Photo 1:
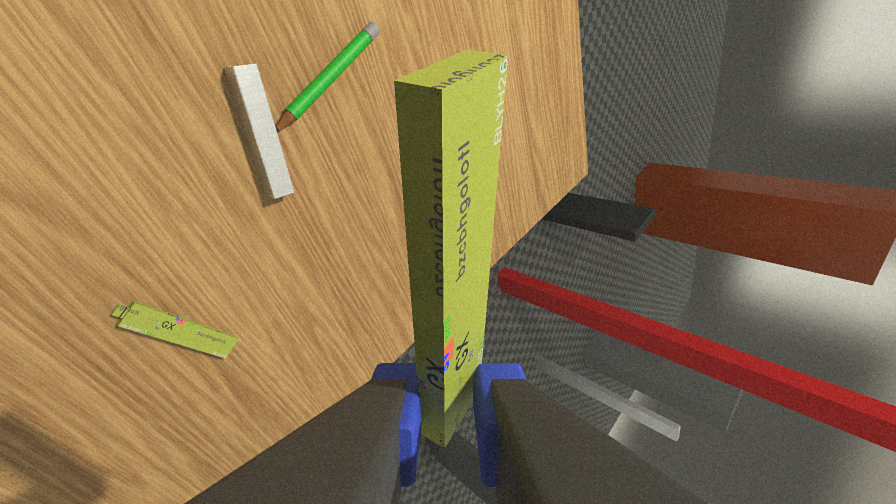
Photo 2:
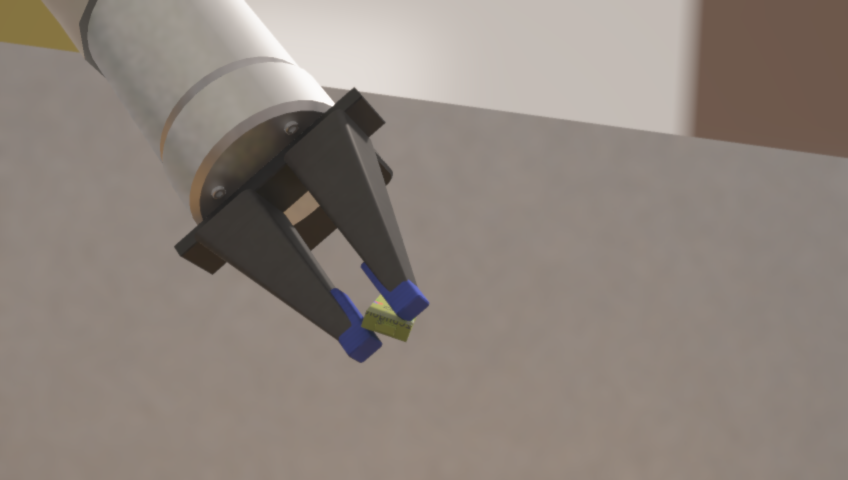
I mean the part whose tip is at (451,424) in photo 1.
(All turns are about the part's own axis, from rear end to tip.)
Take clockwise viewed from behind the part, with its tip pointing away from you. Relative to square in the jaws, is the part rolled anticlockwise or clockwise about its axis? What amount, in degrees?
clockwise, 30°
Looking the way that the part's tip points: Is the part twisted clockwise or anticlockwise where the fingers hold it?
clockwise
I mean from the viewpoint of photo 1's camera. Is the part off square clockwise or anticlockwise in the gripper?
clockwise
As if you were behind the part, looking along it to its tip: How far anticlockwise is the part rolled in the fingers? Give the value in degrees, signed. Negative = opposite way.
-30
